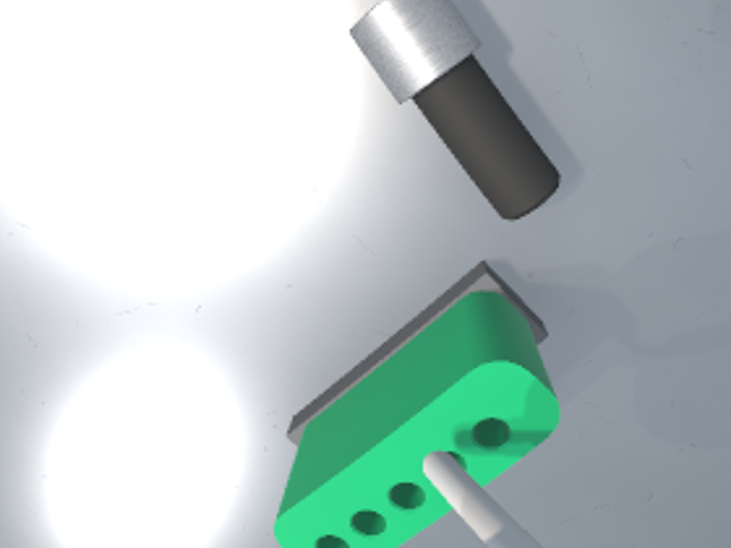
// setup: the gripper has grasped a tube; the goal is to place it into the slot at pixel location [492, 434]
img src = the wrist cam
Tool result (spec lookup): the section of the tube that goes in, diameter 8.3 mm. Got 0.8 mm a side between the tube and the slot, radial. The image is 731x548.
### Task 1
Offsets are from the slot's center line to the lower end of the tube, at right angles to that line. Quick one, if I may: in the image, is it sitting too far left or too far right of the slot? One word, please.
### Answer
left
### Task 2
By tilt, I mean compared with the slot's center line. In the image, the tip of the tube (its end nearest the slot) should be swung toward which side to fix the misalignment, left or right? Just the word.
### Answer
right
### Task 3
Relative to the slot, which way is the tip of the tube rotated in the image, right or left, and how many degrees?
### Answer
Left, 23.6 degrees
